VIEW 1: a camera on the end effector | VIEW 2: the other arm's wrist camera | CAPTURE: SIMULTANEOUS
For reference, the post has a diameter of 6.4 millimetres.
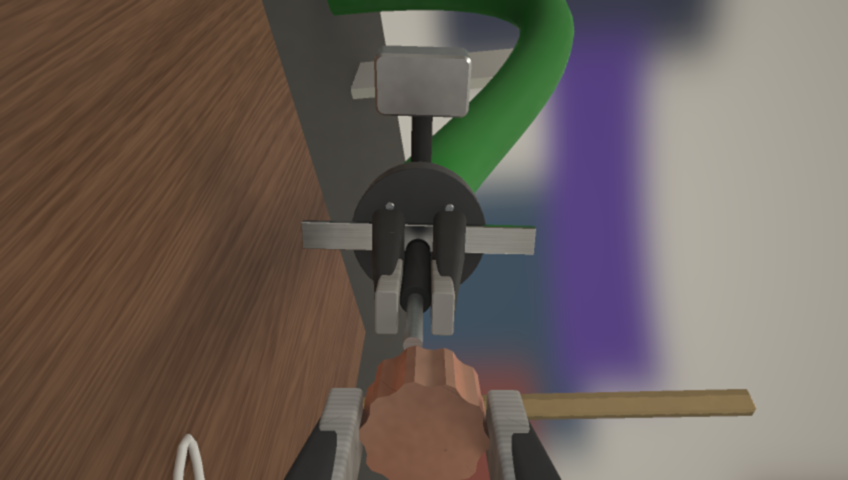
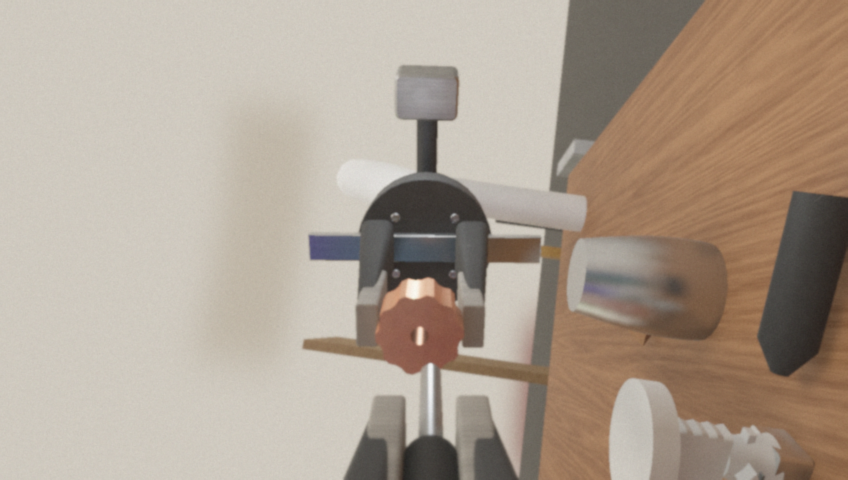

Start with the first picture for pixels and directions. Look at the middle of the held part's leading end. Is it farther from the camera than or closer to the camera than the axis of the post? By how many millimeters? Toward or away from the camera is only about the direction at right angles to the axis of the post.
1.1 mm farther
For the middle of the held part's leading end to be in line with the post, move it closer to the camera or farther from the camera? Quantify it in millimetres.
1.1 mm closer
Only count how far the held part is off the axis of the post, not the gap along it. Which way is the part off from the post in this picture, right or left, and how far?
Right, 4.1 mm
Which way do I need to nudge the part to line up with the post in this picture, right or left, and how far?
Left, 4.1 mm
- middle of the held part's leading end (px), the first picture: (424, 397)
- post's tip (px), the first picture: (412, 345)
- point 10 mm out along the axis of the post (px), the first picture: (412, 361)
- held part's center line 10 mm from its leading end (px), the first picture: (424, 419)
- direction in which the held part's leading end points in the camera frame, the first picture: [0.00, -0.28, 0.96]
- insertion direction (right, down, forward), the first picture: [-0.01, -0.28, 0.96]
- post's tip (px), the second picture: (430, 373)
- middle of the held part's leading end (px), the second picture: (419, 336)
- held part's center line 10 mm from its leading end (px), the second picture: (420, 324)
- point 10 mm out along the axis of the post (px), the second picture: (430, 357)
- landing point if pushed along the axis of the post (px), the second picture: (417, 376)
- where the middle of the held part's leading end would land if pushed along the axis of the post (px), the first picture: (425, 348)
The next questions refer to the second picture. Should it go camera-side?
Yes.
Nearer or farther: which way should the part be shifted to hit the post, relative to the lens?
Nearer
